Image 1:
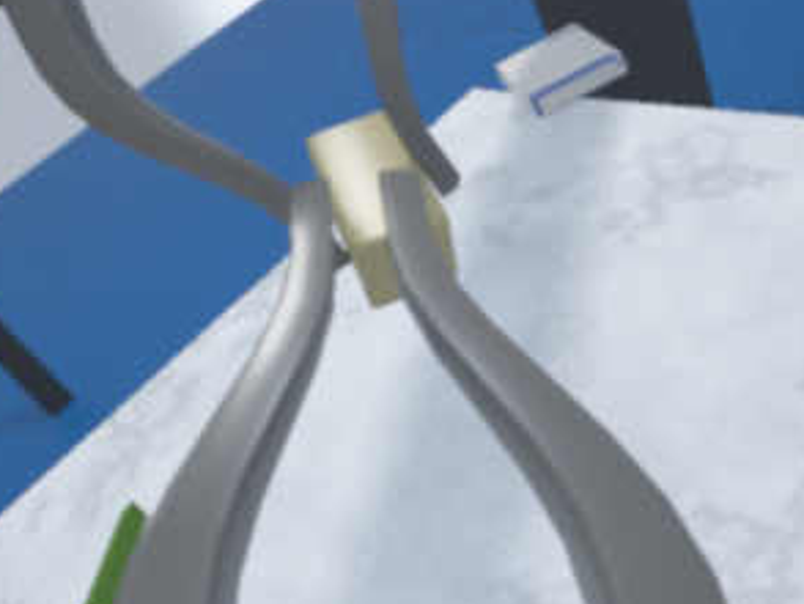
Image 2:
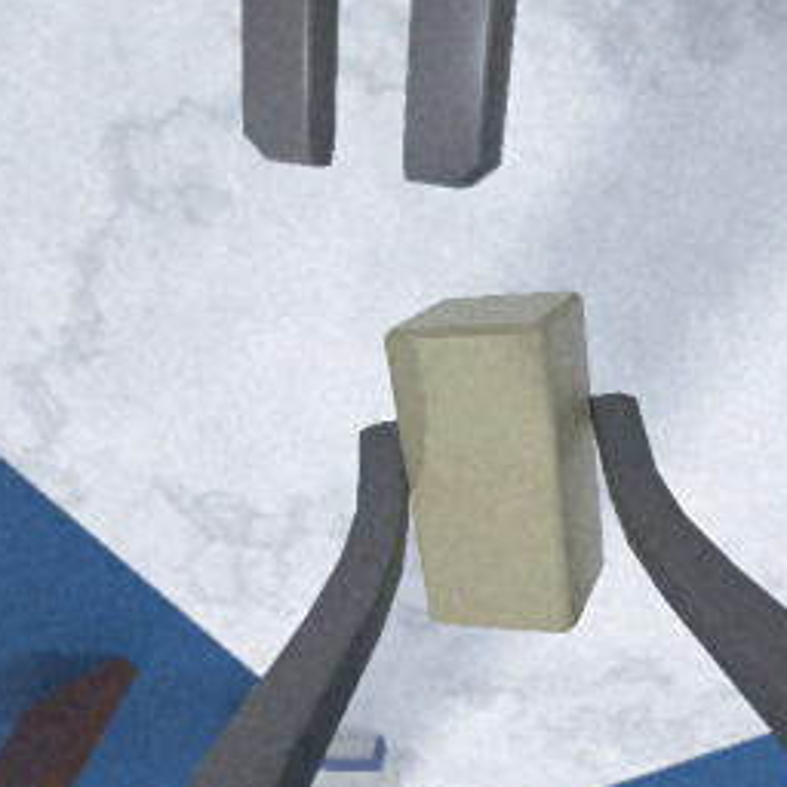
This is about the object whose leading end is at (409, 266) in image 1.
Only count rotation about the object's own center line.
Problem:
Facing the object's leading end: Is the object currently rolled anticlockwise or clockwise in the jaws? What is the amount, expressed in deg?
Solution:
21° clockwise
